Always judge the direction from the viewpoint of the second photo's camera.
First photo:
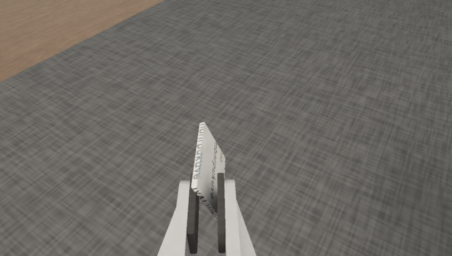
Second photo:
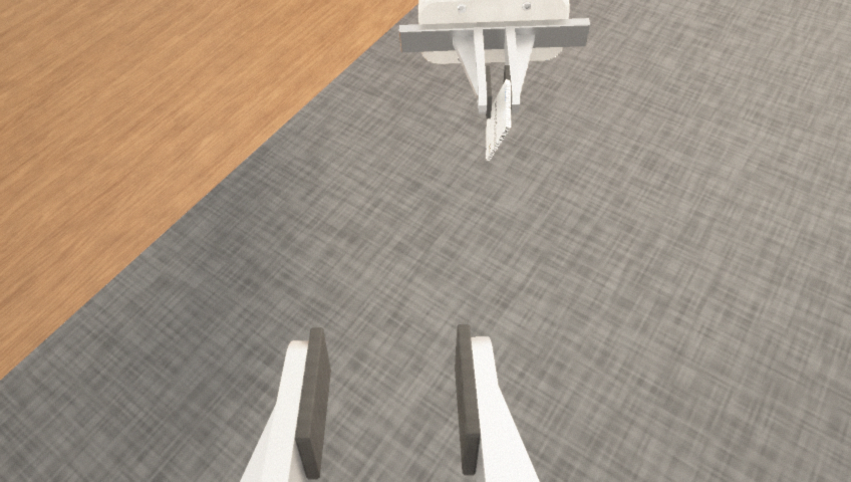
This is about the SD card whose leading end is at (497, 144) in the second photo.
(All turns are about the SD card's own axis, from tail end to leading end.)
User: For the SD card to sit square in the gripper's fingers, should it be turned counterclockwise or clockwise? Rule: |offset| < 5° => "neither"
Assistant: Counterclockwise
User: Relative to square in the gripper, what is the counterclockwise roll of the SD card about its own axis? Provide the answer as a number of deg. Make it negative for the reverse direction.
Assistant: -21
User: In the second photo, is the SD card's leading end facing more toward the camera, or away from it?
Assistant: Toward
